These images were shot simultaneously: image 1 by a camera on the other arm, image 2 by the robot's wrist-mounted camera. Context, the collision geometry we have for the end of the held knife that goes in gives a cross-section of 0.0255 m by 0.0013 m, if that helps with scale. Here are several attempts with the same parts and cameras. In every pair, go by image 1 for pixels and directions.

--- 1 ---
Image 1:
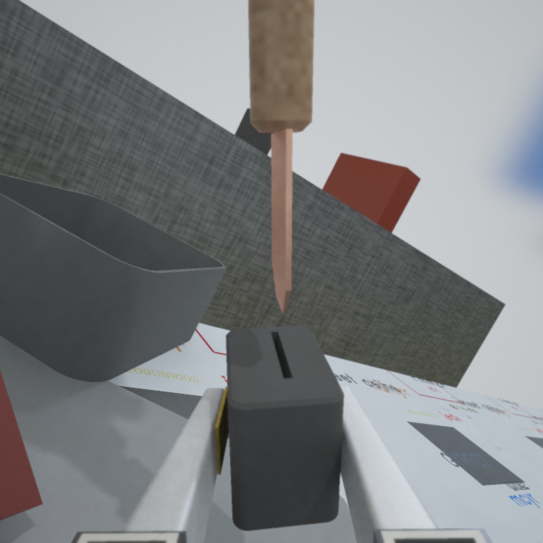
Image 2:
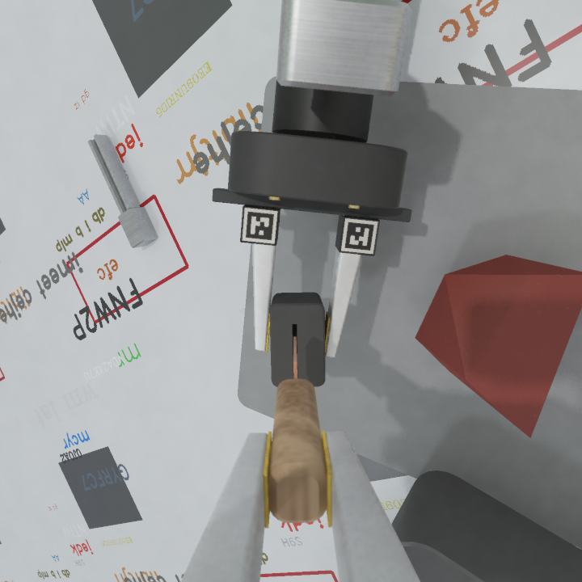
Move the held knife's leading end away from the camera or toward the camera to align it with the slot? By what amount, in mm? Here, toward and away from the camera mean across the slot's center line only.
0.0 mm

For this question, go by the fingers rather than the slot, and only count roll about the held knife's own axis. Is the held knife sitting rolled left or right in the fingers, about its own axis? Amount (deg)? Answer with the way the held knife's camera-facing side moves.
0°

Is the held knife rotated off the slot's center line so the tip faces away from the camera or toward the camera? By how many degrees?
0°
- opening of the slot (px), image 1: [280, 352]
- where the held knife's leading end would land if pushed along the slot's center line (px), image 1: [280, 352]

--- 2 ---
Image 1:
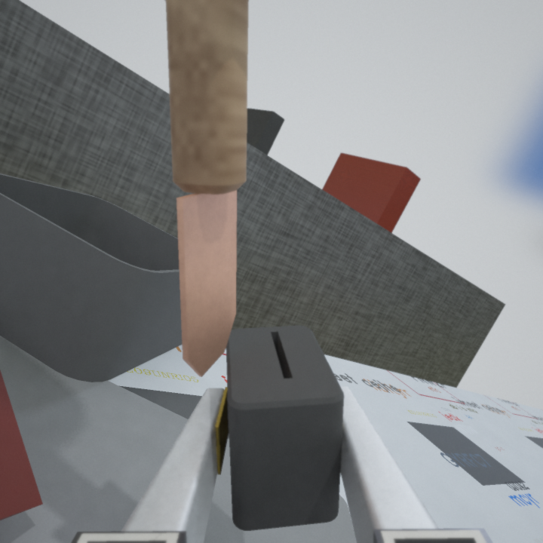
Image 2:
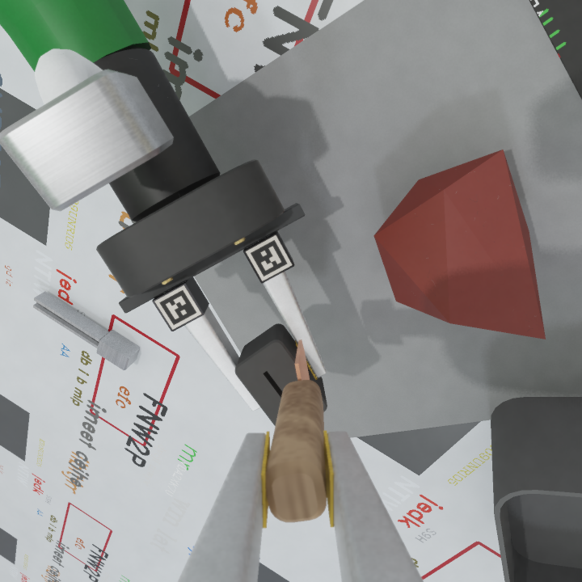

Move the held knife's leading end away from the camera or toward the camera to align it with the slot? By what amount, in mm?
away, 7.3 mm

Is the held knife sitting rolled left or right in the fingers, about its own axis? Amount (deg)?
right, 9°

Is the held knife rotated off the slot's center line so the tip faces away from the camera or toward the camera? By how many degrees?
away, 2°
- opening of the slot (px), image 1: [280, 352]
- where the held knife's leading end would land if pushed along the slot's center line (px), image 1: [212, 368]

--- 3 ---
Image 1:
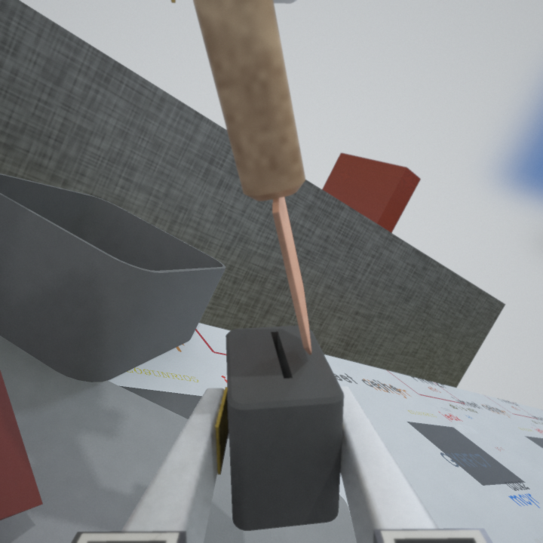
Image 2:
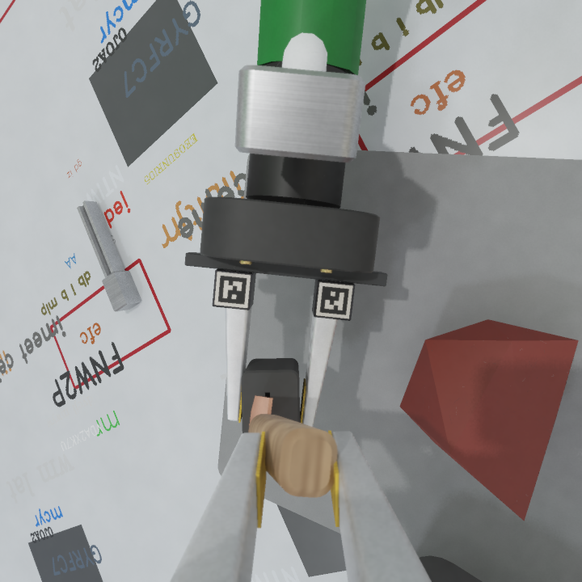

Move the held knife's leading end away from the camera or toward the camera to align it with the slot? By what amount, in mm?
toward, 1.5 mm

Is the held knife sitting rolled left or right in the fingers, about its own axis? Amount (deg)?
left, 8°

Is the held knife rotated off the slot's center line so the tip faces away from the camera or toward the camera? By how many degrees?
away, 15°
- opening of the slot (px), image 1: [280, 352]
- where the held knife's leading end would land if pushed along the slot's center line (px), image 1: [308, 350]
